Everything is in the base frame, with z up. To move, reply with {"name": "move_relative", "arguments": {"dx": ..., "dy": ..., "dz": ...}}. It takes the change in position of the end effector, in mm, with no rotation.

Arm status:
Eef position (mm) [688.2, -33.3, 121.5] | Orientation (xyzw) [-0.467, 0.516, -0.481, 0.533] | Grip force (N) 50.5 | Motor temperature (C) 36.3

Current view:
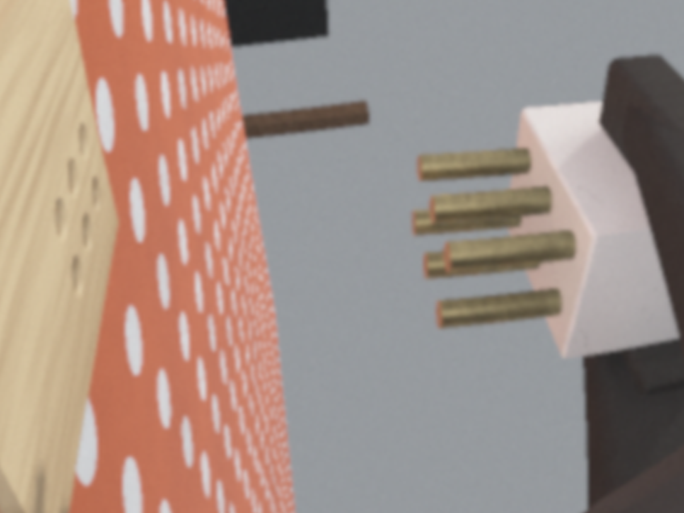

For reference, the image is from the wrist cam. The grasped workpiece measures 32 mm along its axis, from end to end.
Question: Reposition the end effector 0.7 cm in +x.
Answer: {"name": "move_relative", "arguments": {"dx": 7.0, "dy": 0.0, "dz": 0.0}}
